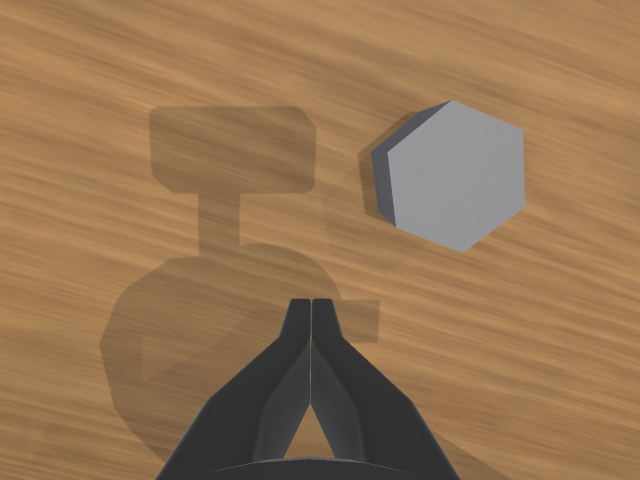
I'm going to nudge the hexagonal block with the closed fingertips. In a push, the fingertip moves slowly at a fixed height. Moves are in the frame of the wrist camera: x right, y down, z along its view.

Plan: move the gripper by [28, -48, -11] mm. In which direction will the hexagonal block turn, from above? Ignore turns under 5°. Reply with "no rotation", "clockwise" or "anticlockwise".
clockwise

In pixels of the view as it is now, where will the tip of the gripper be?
[401, 183]

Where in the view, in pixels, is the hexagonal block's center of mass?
[439, 176]

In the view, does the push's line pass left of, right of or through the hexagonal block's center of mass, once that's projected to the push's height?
Left of it
